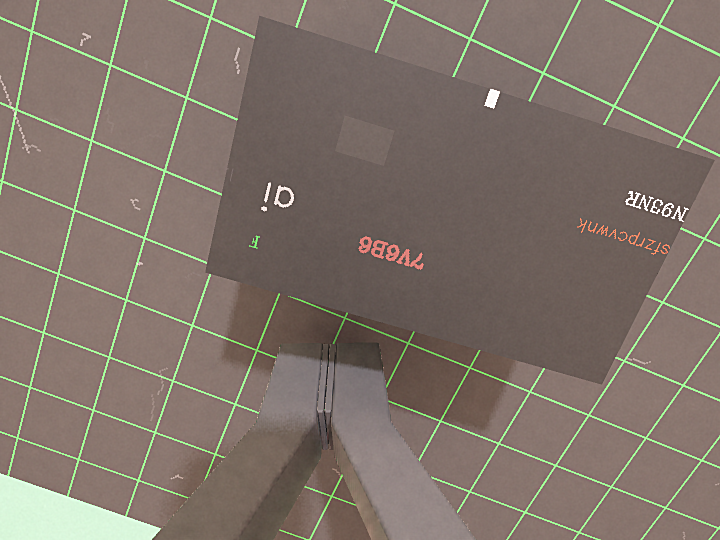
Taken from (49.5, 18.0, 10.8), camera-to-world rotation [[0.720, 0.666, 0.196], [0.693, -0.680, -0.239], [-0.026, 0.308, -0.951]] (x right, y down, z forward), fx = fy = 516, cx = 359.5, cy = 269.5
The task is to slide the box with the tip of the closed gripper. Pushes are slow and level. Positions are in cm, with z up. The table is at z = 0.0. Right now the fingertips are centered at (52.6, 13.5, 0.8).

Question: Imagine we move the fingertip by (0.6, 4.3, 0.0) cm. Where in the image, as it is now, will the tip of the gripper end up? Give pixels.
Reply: (501, 243)

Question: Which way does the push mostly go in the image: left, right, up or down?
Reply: right

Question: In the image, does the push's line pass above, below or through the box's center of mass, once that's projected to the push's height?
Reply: Below it

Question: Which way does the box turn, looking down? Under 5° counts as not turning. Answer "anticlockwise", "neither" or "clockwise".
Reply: anticlockwise
